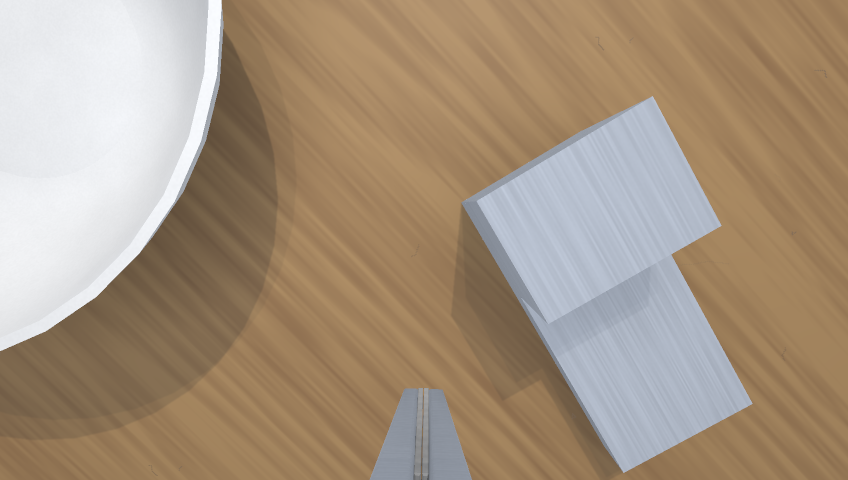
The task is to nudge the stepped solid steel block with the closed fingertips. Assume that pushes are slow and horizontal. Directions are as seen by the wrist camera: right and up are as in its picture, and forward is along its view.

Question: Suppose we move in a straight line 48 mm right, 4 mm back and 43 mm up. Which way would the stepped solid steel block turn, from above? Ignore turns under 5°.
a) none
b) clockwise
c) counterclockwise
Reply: b
